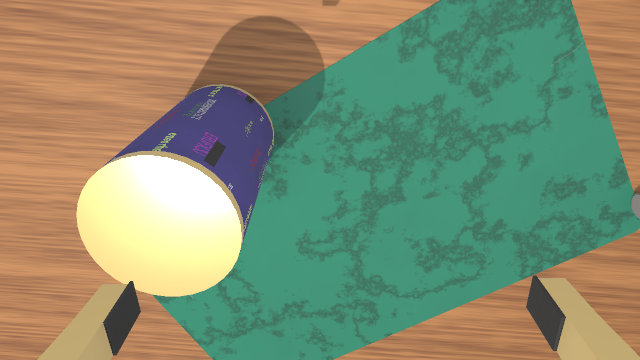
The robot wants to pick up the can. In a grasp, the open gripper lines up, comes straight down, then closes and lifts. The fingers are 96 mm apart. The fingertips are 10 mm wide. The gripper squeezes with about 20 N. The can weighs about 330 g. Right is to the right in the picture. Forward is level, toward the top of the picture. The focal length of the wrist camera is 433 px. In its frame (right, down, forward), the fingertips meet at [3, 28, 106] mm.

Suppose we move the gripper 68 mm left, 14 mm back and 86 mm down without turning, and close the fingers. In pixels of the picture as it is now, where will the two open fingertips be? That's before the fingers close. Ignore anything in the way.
[65, 192] and [281, 188]

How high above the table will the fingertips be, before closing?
101 mm

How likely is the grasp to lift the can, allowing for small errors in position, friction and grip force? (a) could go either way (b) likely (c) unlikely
b

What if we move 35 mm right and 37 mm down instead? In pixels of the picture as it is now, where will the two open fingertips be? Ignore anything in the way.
[291, 221] and [590, 216]

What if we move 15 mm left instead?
[78, 295] and [468, 290]

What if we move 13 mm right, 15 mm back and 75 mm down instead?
[245, 207] and [476, 203]

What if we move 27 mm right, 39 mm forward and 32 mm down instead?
[256, 107] and [610, 99]
